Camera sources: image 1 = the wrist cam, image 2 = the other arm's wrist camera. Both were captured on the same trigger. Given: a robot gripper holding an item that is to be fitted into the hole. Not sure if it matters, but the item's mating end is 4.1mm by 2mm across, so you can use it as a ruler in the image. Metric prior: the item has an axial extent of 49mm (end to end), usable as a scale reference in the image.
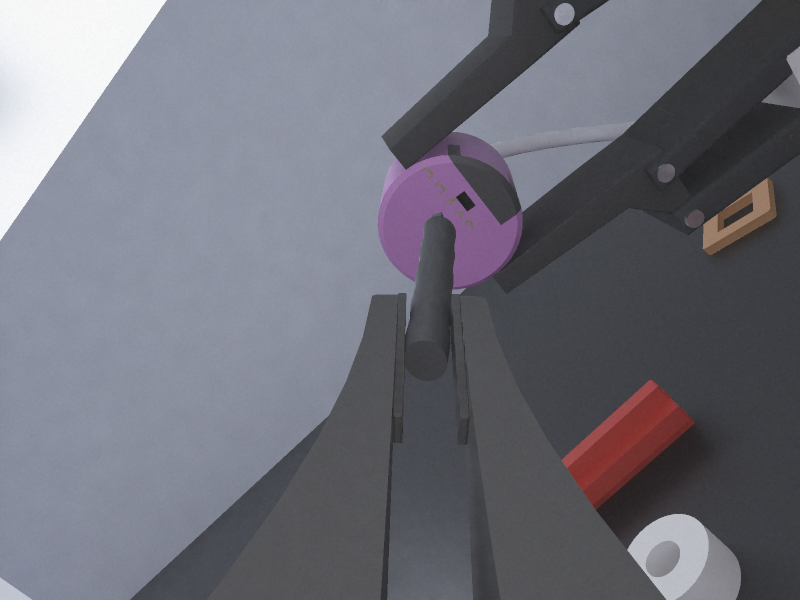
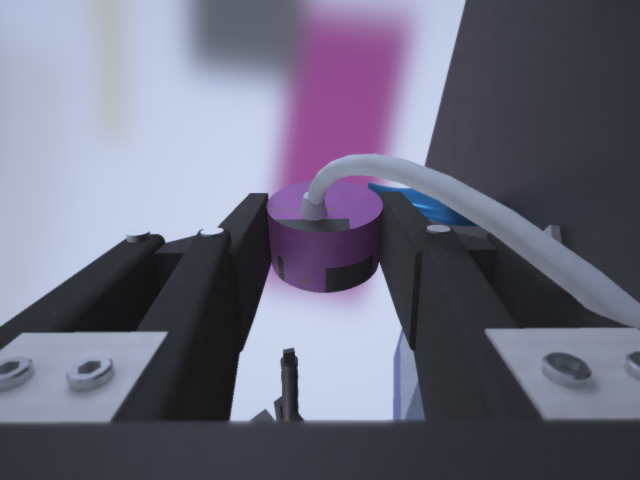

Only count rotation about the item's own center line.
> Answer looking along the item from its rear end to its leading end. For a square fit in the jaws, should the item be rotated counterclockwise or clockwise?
Clockwise
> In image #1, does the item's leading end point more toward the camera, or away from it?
Away
